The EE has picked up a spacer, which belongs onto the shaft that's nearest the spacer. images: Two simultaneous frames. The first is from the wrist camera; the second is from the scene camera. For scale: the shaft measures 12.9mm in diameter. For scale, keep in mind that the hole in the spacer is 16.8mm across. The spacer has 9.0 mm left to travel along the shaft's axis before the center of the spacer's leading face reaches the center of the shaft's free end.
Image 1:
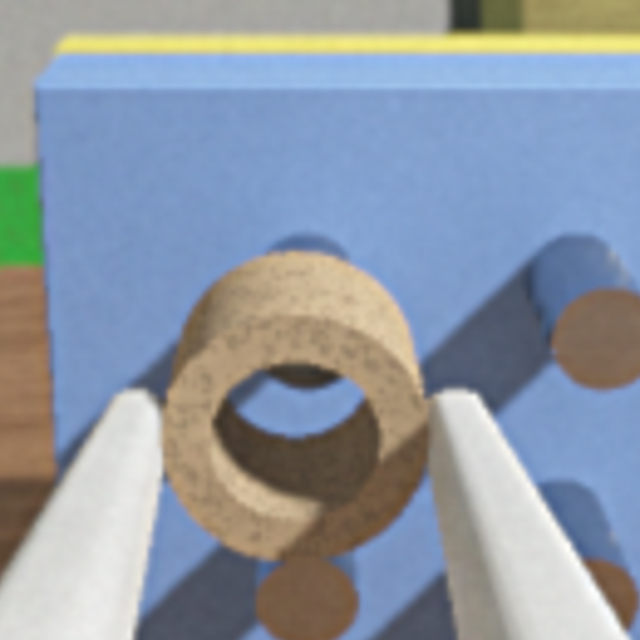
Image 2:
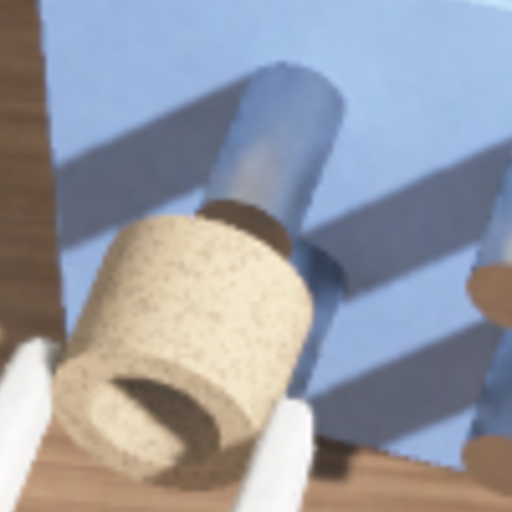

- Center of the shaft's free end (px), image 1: [308, 339]
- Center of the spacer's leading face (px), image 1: [295, 365]
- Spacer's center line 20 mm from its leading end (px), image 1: [295, 436]
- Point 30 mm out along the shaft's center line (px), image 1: [310, 442]
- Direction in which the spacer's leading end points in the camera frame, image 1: [0.00, -0.34, 0.94]
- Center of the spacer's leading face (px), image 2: [209, 286]
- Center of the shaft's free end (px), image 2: [242, 234]
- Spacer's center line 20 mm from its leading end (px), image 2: [157, 412]
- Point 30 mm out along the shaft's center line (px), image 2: [167, 422]
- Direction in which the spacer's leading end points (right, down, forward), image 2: [0.31, -0.76, 0.57]
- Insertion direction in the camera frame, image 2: [0.31, -0.76, 0.57]
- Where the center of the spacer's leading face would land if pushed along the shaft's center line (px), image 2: [231, 231]
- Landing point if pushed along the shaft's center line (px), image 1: [295, 338]
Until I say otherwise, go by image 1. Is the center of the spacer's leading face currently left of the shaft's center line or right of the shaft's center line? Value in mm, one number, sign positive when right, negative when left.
-1
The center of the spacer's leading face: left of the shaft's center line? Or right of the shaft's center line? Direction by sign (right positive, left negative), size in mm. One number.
-1
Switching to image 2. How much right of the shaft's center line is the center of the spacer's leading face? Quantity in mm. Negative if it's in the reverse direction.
-1
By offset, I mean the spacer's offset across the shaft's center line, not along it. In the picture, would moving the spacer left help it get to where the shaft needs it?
No
